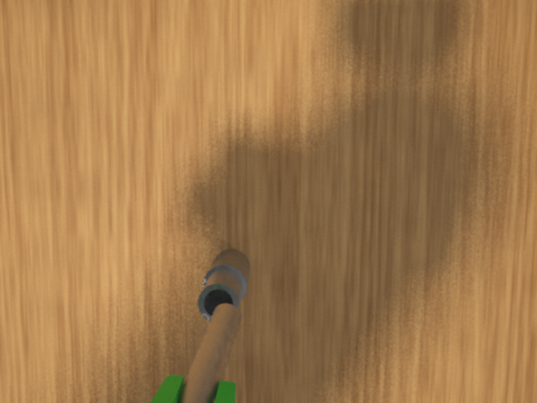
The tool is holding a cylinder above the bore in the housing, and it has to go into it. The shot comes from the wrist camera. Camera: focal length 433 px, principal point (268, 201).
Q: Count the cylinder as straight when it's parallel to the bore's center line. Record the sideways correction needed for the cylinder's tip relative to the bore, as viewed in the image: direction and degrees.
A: Left, 2.2°

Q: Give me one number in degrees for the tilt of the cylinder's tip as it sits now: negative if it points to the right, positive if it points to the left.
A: -2.2°

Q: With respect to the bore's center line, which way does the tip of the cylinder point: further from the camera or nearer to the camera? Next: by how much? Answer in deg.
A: 20.7° nearer

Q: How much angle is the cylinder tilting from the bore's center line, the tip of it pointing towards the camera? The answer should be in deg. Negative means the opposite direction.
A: 20.7

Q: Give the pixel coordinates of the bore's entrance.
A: (218, 303)

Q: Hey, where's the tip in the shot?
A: (228, 312)

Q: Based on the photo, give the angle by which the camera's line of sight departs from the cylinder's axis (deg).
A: 41.0

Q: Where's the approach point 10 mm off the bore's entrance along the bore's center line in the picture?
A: (215, 311)

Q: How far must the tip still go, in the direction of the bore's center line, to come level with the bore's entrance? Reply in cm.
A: 1.0 cm

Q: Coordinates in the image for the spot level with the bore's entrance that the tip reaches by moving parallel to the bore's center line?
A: (230, 304)
